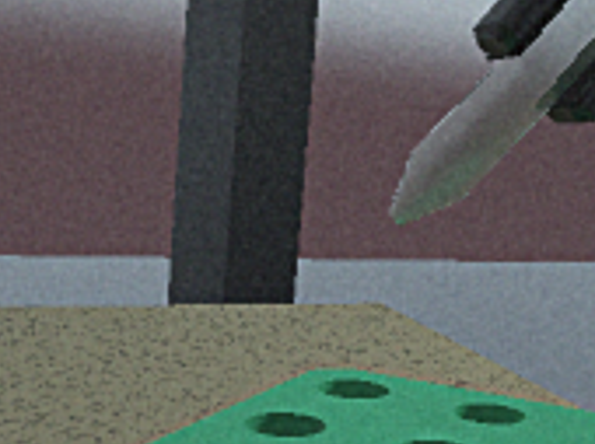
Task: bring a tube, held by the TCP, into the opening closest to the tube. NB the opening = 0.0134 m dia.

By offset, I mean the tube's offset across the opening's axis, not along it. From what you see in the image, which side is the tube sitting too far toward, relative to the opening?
The right
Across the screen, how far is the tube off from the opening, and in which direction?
4.6 mm to the right
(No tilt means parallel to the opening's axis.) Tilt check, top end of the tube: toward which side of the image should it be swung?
Left
